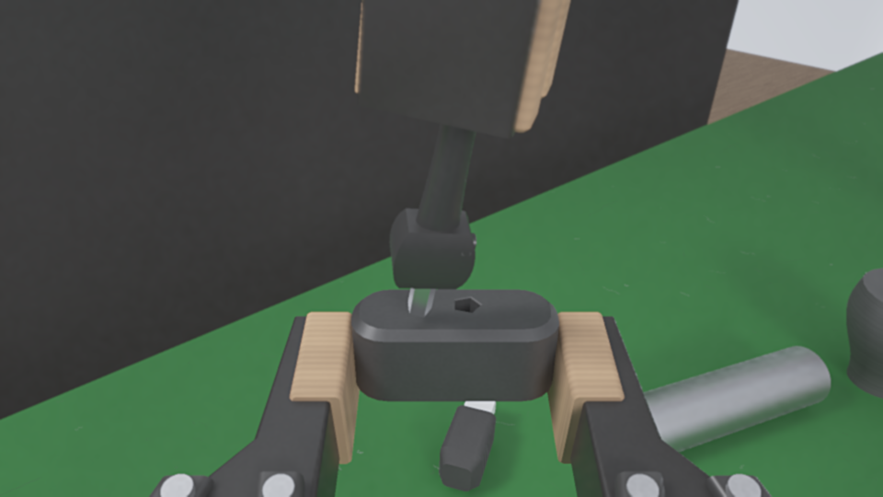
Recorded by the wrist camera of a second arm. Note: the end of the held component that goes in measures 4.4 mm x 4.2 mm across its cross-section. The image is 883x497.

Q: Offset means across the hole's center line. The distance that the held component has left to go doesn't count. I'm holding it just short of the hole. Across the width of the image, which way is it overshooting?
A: To the left.
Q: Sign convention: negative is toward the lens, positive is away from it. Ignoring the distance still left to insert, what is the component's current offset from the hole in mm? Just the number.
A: -5.3
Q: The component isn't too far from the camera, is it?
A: No, it isn't.
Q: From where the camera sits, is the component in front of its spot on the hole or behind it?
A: in front
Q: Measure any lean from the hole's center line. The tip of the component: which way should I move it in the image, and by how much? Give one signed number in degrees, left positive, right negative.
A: -9°
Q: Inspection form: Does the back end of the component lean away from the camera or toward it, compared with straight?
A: The back end leans 14° toward the camera.
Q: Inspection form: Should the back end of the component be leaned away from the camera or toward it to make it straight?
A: The back end should be leaned 14° away from the camera.
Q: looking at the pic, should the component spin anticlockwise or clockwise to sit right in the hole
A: clockwise
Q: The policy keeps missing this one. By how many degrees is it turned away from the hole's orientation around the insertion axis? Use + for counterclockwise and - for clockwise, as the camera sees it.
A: 8°
